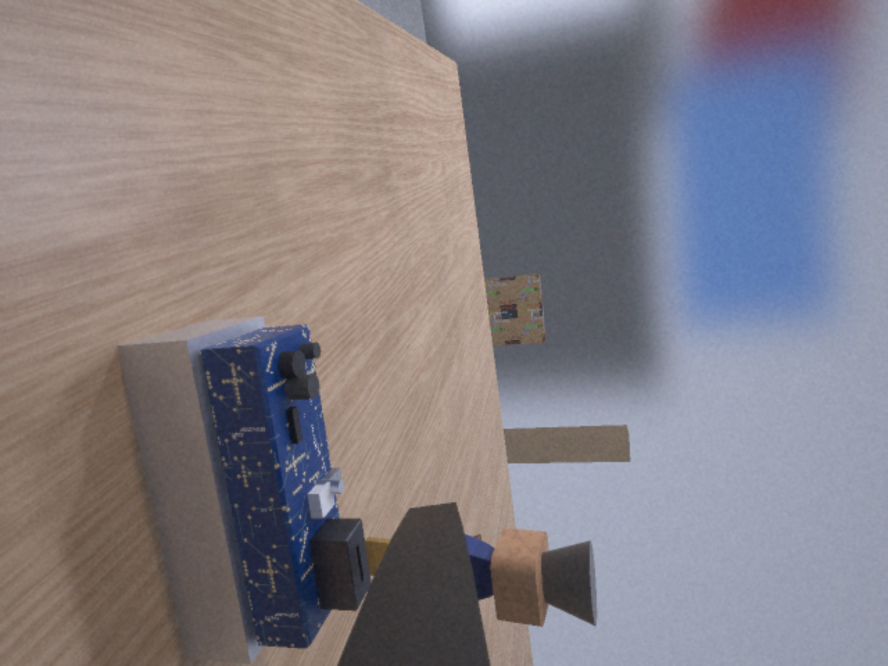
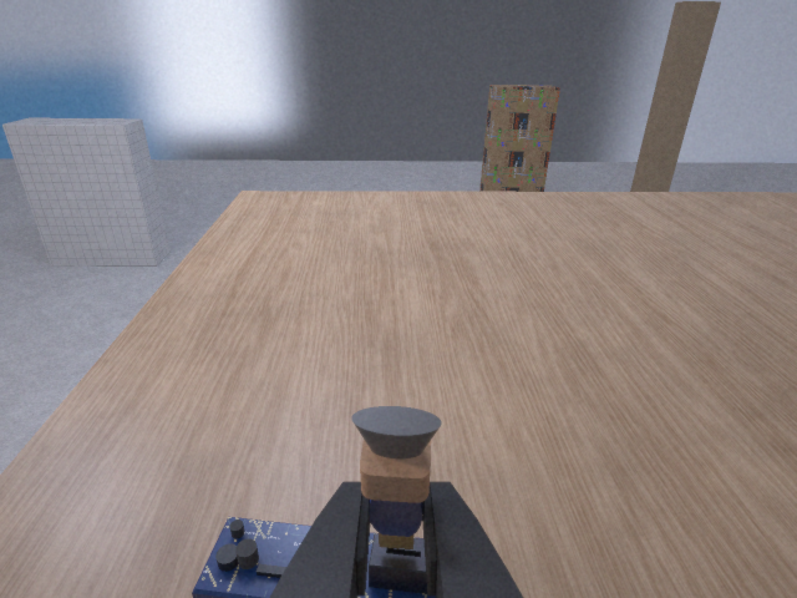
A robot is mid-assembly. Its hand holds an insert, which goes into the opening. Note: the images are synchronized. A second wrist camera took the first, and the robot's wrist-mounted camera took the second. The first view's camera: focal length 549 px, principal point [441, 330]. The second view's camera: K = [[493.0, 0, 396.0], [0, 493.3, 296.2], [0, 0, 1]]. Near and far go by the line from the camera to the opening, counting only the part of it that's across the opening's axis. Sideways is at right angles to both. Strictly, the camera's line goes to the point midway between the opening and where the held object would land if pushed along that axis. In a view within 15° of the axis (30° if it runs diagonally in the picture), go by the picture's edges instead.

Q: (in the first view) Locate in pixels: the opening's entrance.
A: [360, 563]

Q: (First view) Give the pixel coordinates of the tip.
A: [368, 556]

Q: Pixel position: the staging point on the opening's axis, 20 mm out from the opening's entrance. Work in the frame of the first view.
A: [431, 565]

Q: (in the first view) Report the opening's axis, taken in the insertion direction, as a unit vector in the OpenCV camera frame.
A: [-0.97, 0.07, 0.24]

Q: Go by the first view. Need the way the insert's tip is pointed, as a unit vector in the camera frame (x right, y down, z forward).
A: [-0.93, 0.04, 0.37]

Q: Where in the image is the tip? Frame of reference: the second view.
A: [396, 545]

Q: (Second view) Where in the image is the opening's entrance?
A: [403, 552]

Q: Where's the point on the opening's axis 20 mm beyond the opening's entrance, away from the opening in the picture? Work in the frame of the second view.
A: [404, 508]

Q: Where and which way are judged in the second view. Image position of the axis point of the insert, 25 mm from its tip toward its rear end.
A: [396, 500]

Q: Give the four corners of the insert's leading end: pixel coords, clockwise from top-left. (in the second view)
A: [380, 541], [412, 544], [412, 549], [379, 547]

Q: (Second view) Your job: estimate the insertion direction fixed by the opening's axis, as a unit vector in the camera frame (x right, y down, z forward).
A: [-0.01, 0.88, 0.47]

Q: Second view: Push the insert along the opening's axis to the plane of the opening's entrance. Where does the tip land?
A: [396, 551]

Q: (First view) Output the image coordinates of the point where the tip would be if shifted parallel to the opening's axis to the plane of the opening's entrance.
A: [358, 556]

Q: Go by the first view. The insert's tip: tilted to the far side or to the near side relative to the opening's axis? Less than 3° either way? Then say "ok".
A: Far side

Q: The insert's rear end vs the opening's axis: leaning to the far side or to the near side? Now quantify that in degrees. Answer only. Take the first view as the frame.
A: 7° to the near side

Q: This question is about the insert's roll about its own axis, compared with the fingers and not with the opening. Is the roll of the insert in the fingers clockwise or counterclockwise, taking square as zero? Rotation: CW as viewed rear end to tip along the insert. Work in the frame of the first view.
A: Clockwise

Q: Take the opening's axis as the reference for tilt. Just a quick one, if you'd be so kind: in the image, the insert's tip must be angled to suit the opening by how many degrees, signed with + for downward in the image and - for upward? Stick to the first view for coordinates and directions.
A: +5°

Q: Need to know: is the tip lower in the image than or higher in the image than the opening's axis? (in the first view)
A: Higher

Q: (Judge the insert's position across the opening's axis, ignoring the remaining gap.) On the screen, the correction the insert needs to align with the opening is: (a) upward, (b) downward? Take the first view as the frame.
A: (b) downward

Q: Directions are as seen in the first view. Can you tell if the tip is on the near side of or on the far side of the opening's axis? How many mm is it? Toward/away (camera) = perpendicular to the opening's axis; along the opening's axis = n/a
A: 1.3 mm to the near side

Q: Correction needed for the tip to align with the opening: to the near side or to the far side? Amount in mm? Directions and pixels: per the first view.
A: 1.3 mm to the far side
